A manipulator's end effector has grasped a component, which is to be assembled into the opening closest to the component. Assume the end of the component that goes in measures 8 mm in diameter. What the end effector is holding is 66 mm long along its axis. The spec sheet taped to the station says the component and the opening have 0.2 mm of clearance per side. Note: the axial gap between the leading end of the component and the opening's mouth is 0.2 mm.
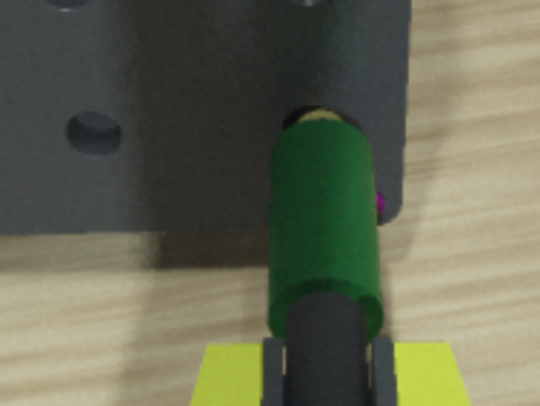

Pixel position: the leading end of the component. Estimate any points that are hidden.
(320, 130)

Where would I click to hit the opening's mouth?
(310, 129)

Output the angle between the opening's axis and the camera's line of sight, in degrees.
37 degrees

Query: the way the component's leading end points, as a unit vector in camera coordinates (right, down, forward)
[0.00, -0.75, 0.66]

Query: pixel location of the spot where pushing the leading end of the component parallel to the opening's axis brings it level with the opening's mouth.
(320, 130)

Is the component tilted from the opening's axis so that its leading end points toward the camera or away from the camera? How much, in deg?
0 degrees

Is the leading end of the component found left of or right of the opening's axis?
right

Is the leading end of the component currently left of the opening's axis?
no

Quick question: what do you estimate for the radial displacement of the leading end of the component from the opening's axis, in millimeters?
2 mm
